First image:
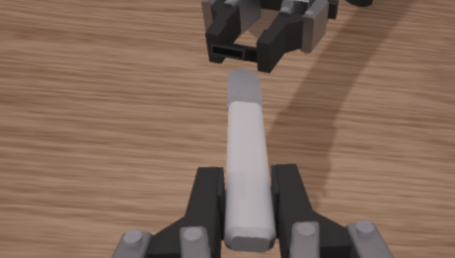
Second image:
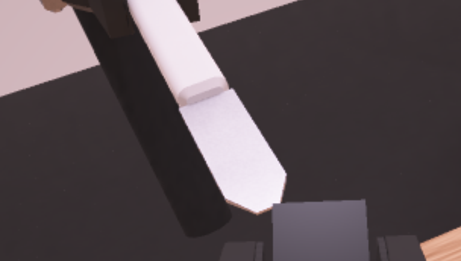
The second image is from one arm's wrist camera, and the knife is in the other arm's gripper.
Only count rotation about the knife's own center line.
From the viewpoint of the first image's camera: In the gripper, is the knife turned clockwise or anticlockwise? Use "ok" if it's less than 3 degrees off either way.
Clockwise
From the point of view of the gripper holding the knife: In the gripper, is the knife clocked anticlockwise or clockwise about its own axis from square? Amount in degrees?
Clockwise, 8 degrees
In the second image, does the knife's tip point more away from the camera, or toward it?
Toward
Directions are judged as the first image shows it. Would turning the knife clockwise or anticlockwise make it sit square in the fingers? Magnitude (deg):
Anticlockwise, 8 degrees
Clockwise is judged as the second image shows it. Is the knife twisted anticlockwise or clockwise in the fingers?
Anticlockwise
